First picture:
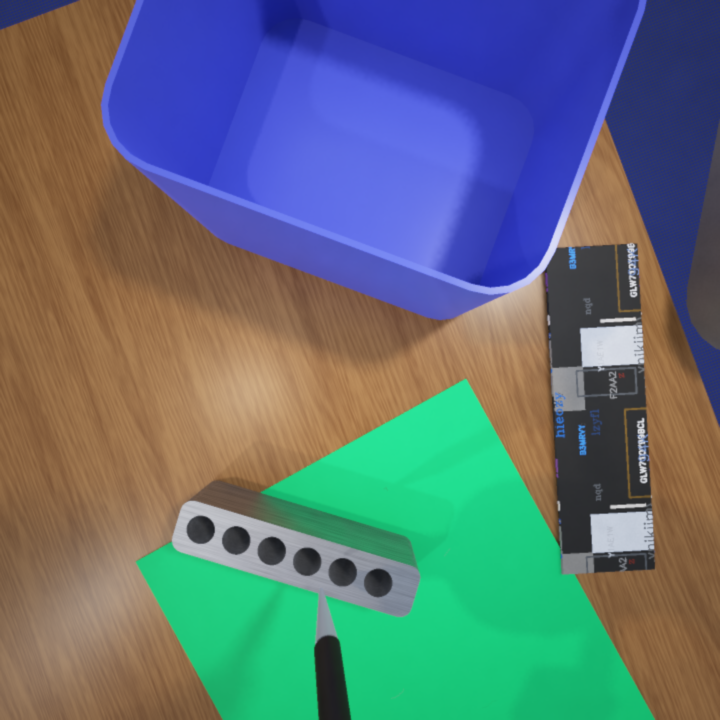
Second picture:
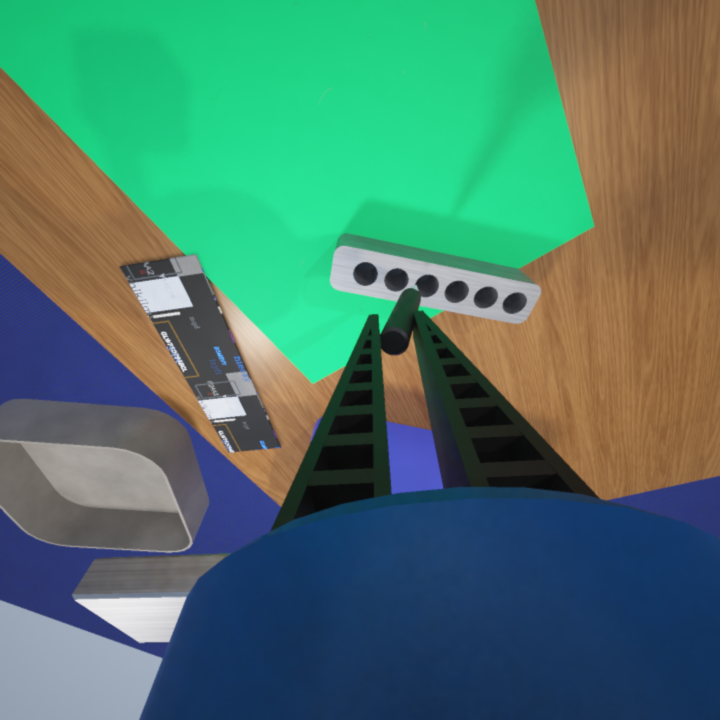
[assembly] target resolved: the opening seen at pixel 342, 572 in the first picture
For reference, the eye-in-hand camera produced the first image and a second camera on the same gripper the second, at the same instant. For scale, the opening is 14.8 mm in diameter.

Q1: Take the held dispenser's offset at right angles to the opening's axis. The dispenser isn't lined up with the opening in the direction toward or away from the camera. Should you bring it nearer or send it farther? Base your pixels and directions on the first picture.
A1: Nearer
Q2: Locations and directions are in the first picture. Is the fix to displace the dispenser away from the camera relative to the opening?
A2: No
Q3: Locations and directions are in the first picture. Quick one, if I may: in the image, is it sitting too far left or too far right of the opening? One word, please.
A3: left
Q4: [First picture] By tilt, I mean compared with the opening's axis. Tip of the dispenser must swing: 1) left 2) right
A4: 2
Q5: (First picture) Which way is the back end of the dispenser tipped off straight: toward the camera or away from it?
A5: The back end is tipped away from the camera.
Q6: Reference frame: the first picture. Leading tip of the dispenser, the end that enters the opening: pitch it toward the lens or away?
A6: Away
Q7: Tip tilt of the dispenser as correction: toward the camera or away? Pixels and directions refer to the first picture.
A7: As correction, the tip should be tilted 8.9° away from the camera.
